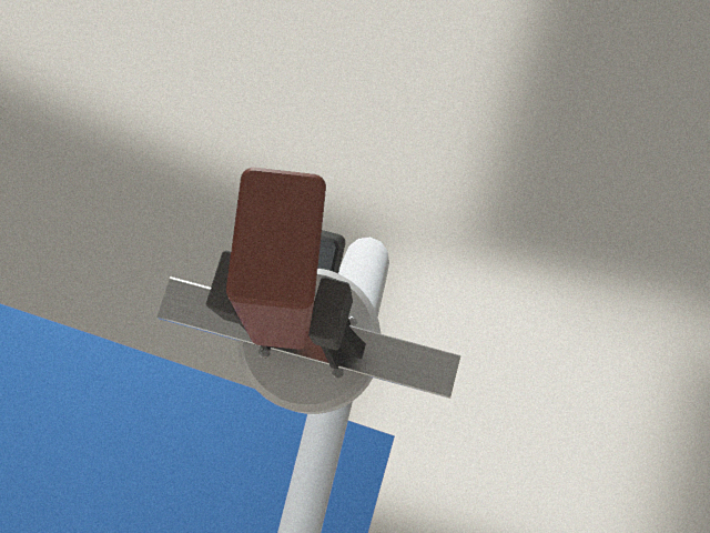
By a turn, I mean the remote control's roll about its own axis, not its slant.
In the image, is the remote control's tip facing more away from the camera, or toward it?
toward
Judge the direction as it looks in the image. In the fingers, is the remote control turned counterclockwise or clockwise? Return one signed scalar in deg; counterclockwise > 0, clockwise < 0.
10
